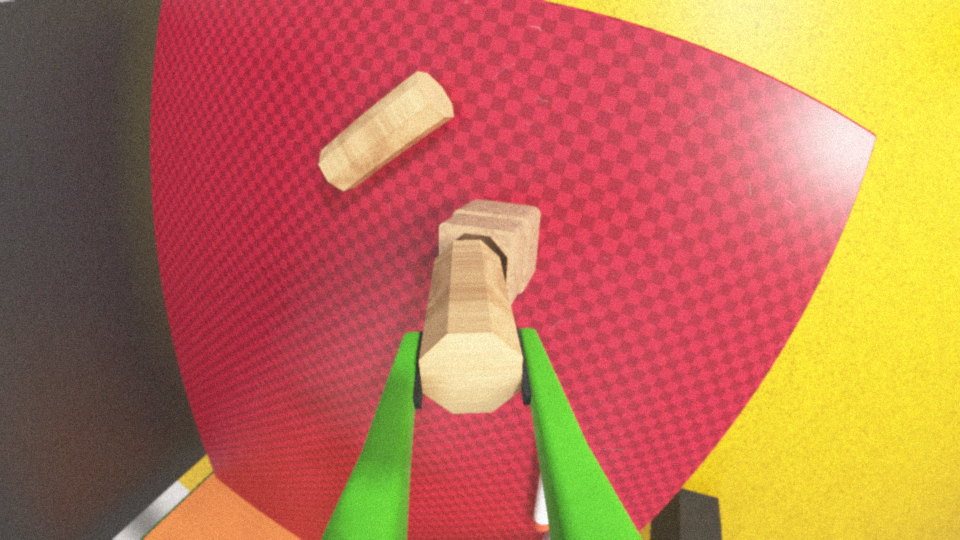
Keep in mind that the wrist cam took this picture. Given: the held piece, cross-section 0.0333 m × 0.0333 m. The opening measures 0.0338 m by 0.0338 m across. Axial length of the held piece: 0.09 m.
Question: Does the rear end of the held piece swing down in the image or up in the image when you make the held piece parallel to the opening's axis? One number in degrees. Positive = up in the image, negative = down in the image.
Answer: 1
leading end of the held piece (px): (467, 270)
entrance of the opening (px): (475, 265)
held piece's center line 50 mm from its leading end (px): (469, 317)
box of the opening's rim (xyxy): [446, 234, 506, 295]
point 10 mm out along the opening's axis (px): (469, 272)
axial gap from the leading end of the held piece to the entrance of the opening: 6.3 mm
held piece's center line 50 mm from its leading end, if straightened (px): (426, 312)
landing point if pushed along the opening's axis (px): (471, 266)
